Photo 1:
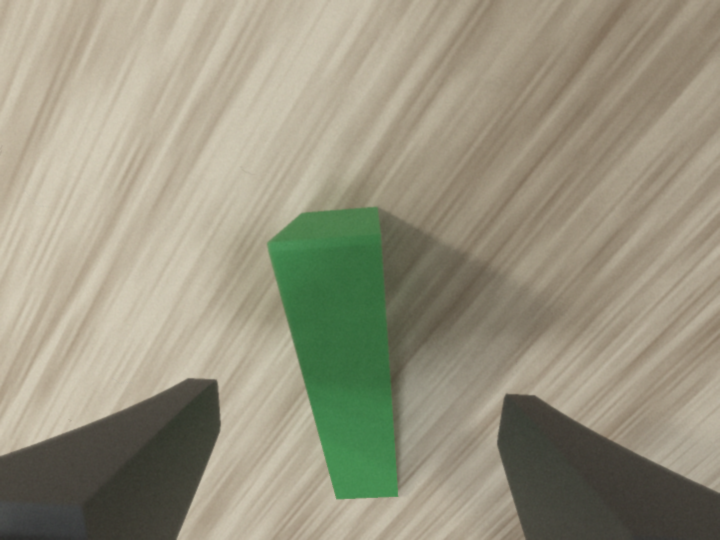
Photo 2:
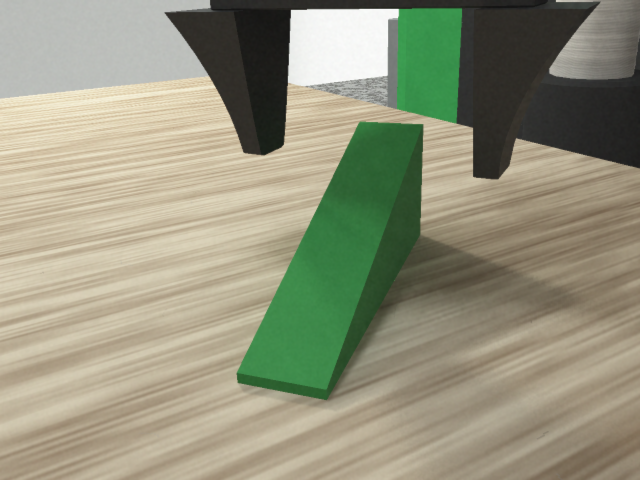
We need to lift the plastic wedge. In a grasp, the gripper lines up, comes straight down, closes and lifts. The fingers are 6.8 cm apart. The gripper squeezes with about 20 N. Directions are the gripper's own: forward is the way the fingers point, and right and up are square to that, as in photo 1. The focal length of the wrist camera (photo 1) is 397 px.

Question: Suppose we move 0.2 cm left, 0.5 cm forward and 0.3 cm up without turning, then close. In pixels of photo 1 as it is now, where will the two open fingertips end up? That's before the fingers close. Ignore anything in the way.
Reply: (216, 380) and (487, 394)

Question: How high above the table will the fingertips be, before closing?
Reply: 3.6 cm

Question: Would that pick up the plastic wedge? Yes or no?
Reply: No

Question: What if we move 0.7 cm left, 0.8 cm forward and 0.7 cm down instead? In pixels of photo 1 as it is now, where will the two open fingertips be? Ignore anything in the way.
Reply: (204, 406) and (459, 419)

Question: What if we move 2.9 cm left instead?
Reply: (100, 398) and (379, 412)

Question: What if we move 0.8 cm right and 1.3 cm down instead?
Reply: (254, 449) and (526, 463)
